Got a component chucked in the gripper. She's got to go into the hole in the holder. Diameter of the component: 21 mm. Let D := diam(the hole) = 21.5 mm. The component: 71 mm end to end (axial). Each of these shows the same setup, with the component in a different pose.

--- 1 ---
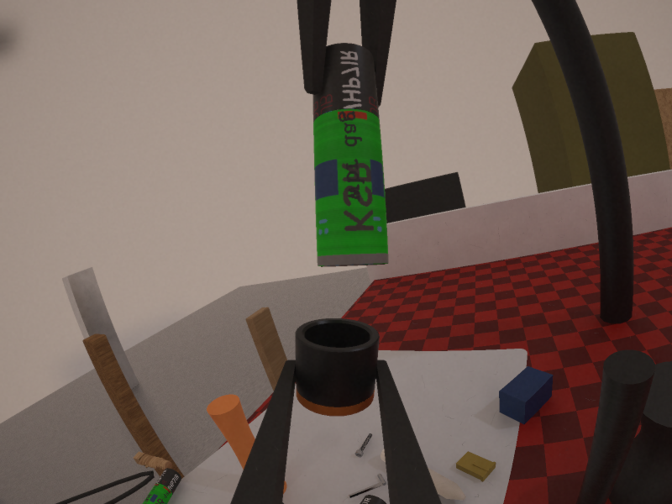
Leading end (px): (353, 265)
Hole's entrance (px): (337, 332)
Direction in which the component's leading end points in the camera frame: [0.04, 1.00, -0.04]

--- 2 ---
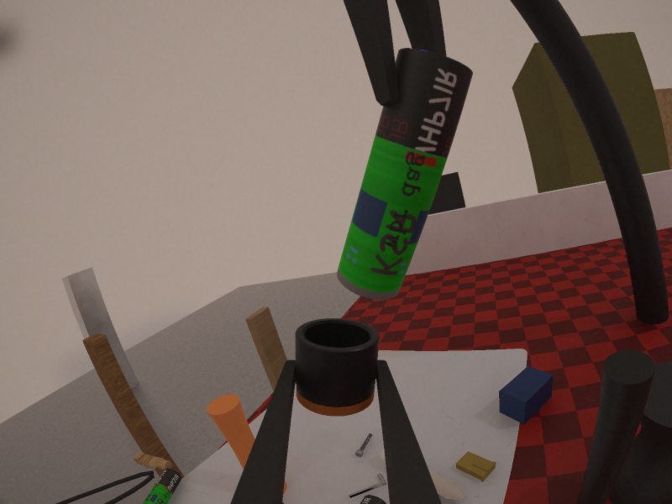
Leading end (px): (367, 281)
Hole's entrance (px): (337, 332)
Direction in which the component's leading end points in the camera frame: [-0.24, 0.87, 0.43]

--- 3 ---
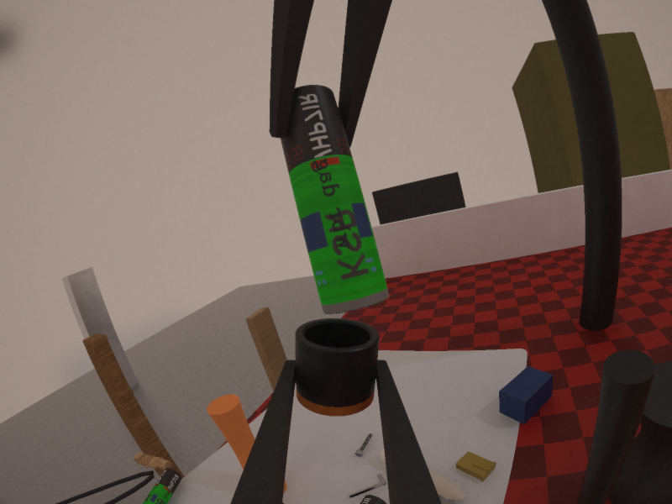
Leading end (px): (356, 305)
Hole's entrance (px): (337, 332)
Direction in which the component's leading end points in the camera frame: [0.25, 0.97, -0.04]

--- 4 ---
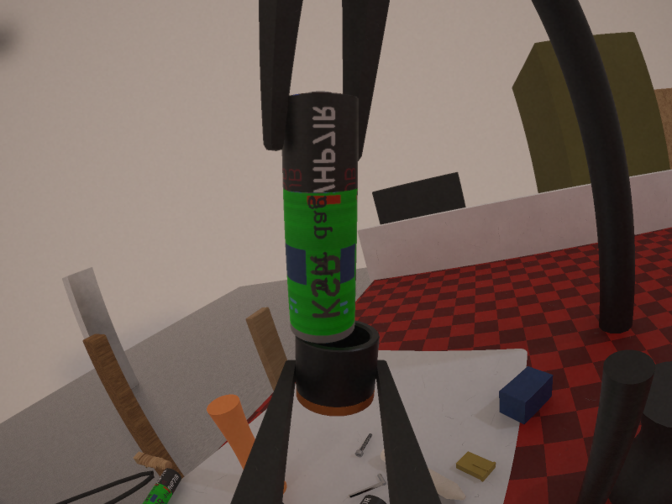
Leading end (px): (322, 325)
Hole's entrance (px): (337, 332)
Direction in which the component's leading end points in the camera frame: [0.00, 0.95, 0.32]

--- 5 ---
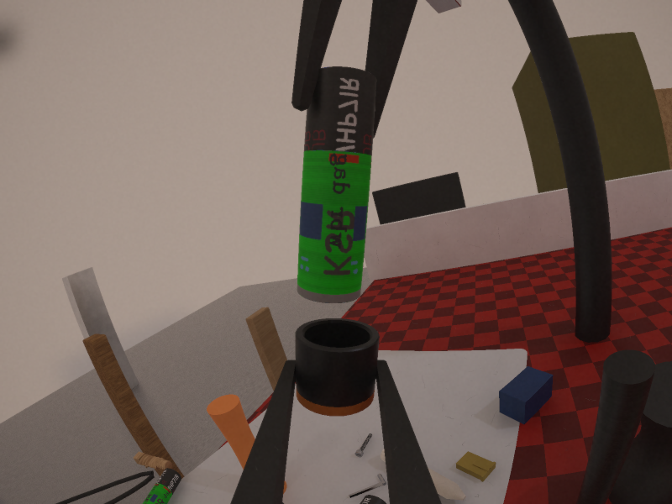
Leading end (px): (328, 292)
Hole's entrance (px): (337, 332)
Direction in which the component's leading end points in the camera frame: [-0.07, 0.97, 0.22]

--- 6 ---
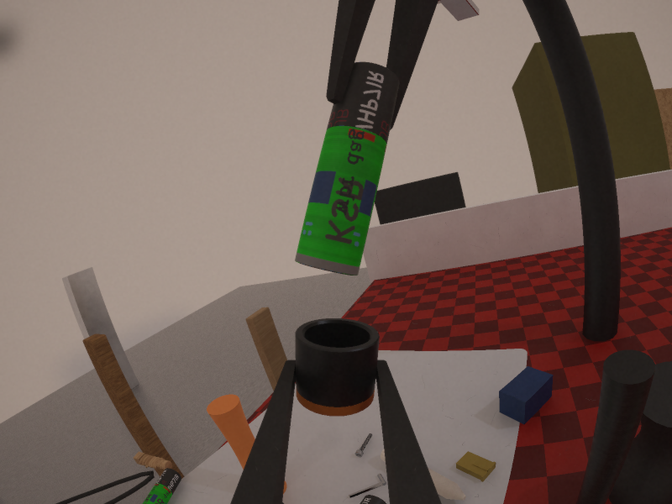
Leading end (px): (326, 268)
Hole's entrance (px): (337, 332)
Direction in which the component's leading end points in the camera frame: [-0.22, 0.97, 0.00]

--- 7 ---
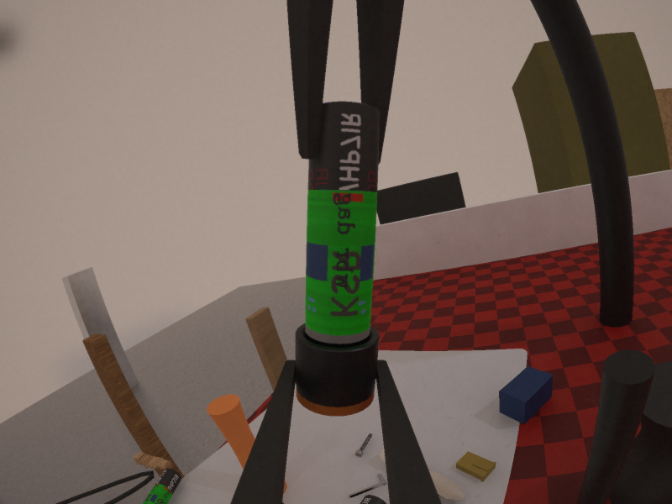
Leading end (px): (337, 331)
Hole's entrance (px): (337, 332)
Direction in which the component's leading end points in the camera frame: [-0.03, 0.99, 0.15]

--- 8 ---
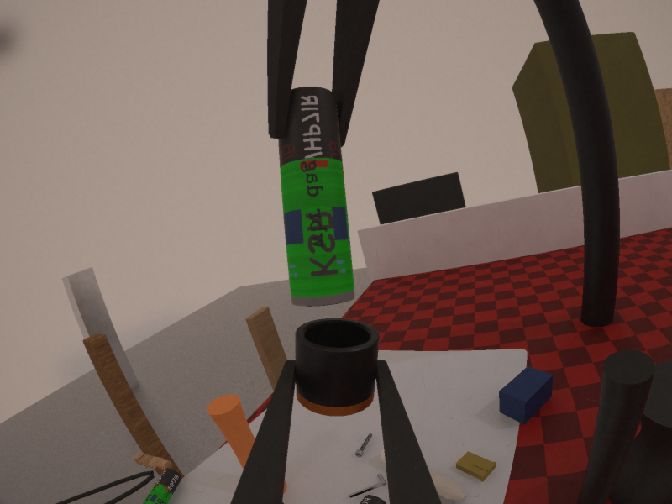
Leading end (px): (323, 300)
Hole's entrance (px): (337, 332)
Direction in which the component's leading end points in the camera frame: [0.09, 1.00, 0.01]
